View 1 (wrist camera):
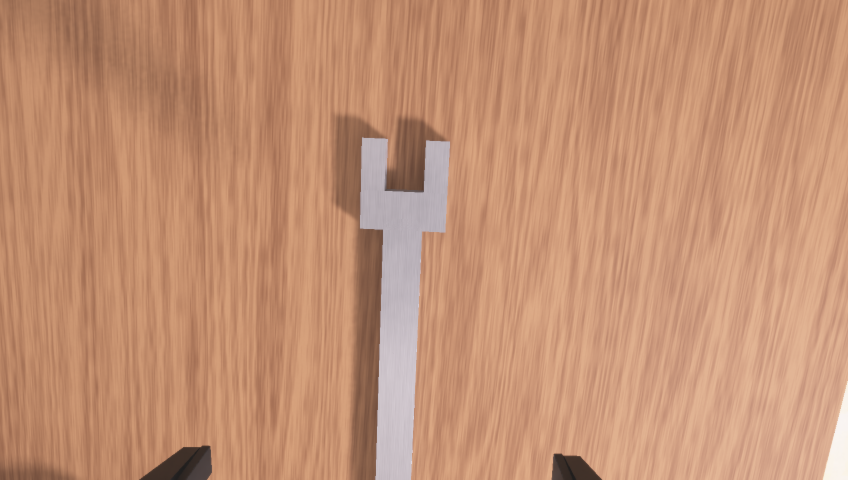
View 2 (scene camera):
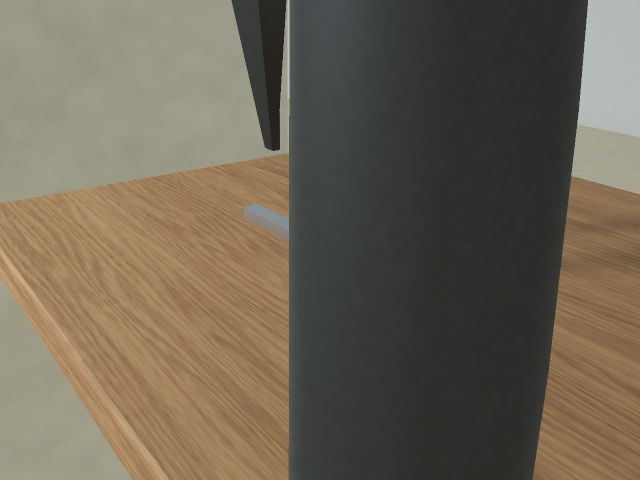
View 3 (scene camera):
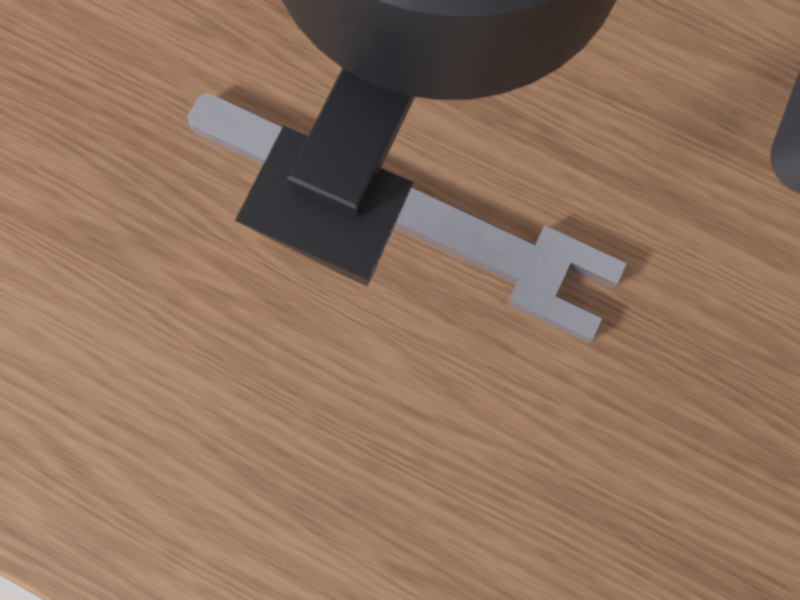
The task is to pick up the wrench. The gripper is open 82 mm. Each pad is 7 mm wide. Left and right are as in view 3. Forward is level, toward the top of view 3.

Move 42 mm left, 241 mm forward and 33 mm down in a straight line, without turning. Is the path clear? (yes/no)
yes
